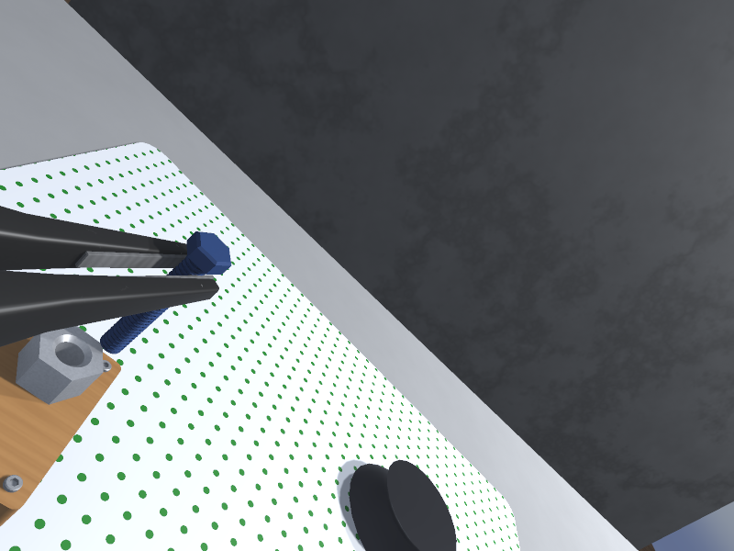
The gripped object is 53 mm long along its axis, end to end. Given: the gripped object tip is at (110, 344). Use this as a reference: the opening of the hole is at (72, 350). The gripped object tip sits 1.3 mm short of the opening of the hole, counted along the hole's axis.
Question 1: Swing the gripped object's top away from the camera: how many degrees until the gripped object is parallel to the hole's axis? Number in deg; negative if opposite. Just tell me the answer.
1
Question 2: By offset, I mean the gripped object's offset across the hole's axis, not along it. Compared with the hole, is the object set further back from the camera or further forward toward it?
Further back
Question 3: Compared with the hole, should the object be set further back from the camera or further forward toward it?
Further forward
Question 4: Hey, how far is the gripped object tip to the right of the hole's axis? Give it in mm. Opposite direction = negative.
7
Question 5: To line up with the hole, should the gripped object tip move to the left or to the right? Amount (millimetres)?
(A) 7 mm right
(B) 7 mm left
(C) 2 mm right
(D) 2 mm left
B
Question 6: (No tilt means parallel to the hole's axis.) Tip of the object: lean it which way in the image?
Right
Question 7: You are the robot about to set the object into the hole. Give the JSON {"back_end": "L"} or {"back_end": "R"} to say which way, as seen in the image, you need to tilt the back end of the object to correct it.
{"back_end": "L"}
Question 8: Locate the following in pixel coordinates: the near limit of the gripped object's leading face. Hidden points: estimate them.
(104, 350)
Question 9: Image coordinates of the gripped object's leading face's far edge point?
(116, 338)
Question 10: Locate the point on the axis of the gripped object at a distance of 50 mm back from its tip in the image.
(208, 253)
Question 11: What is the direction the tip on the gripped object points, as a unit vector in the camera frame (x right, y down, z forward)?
[-0.74, 0.59, 0.32]
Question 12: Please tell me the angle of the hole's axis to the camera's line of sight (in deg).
46 deg
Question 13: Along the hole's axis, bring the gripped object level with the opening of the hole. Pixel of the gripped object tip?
(108, 346)
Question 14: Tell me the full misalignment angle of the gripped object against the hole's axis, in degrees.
2 deg
